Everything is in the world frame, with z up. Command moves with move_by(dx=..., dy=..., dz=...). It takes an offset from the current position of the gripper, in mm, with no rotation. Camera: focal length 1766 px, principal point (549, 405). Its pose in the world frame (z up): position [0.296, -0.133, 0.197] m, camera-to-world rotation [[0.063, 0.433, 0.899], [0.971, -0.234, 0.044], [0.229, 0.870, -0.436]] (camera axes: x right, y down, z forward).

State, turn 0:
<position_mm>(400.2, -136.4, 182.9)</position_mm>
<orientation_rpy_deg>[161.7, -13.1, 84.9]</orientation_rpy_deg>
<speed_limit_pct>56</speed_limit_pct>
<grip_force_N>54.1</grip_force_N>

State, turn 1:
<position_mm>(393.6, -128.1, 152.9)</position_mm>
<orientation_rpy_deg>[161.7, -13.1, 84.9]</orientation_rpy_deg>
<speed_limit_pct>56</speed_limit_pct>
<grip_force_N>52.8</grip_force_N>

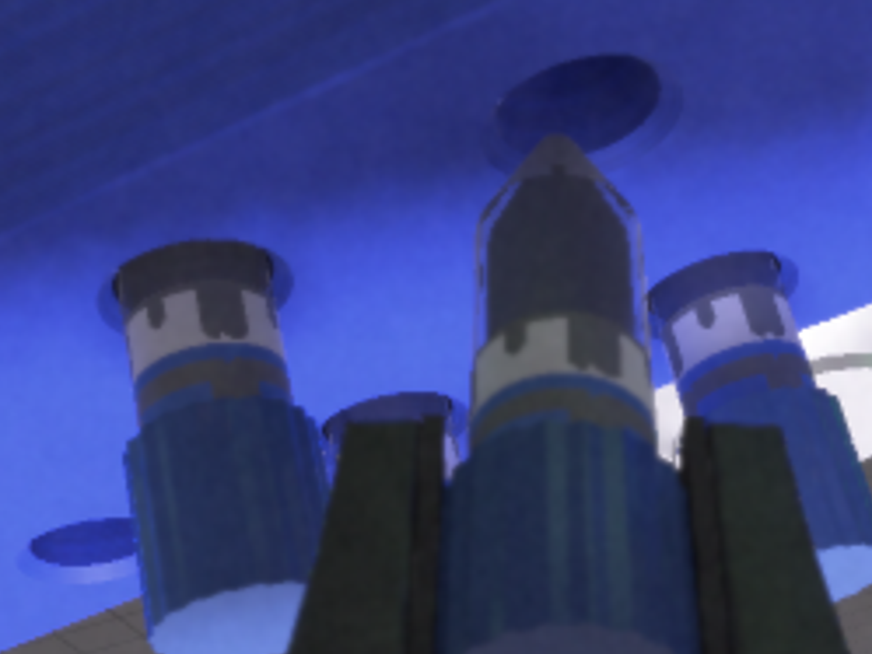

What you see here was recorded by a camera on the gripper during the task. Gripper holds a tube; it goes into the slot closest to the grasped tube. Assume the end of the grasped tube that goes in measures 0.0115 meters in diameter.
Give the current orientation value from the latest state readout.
[161.7, -13.1, 84.9]
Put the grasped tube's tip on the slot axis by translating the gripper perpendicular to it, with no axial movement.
move_by(dx=-1.7, dy=2.2, dz=0.0)
